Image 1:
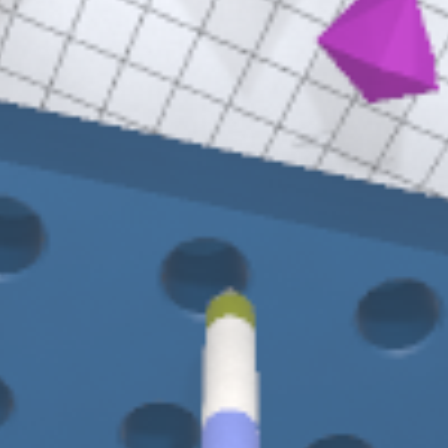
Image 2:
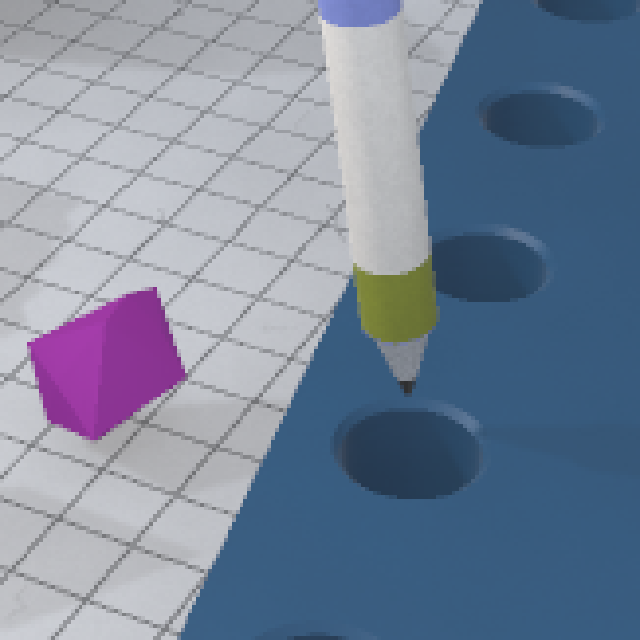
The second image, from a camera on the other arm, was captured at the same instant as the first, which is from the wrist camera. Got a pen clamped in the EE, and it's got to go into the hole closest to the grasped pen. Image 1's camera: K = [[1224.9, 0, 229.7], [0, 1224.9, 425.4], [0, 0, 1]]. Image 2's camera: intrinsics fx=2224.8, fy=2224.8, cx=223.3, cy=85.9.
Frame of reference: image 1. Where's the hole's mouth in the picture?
[205, 279]

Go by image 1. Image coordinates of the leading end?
[230, 289]

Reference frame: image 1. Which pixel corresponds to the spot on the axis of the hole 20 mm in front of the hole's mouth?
[208, 337]

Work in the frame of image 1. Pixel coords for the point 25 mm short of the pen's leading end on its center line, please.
[230, 350]

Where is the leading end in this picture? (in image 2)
[408, 392]

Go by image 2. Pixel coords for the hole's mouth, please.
[411, 446]

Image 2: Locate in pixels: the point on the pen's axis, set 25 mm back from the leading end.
[387, 220]

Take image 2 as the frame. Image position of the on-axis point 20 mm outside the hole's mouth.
[415, 306]

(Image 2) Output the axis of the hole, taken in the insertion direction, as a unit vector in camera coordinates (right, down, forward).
[0.02, 0.87, 0.49]

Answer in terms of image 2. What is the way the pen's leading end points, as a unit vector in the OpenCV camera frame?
[0.14, 0.84, 0.52]

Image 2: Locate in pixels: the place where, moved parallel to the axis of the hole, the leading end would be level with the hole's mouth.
[407, 421]

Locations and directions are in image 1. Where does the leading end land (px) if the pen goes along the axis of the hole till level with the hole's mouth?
[229, 277]

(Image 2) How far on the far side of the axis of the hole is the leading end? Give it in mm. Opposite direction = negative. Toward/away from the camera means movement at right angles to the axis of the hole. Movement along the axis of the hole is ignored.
5

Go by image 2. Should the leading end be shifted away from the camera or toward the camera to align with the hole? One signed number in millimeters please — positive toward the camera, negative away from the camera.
5

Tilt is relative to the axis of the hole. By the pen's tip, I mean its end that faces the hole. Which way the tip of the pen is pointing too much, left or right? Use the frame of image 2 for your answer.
It points too much to the right.

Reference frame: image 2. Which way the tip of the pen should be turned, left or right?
It should be turned to the left.
